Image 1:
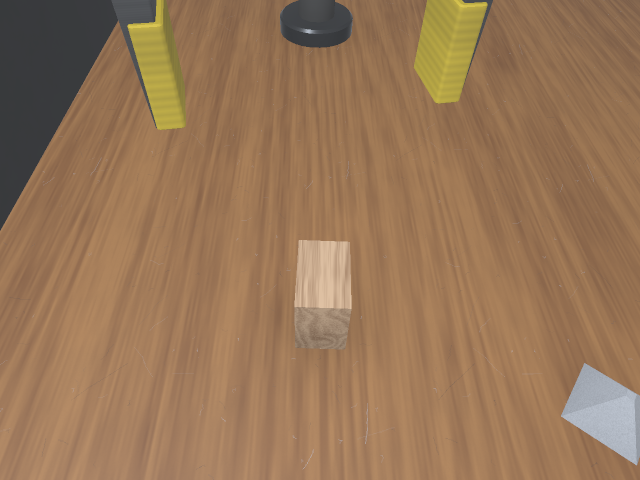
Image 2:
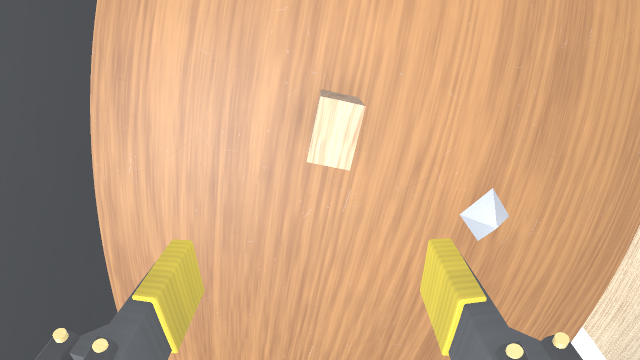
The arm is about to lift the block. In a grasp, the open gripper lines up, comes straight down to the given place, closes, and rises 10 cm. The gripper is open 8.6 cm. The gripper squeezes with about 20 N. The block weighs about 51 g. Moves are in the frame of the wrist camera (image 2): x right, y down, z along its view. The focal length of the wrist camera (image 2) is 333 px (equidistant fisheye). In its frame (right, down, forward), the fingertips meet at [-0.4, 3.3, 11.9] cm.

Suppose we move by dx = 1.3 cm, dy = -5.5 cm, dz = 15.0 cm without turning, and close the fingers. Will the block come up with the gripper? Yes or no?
Yes
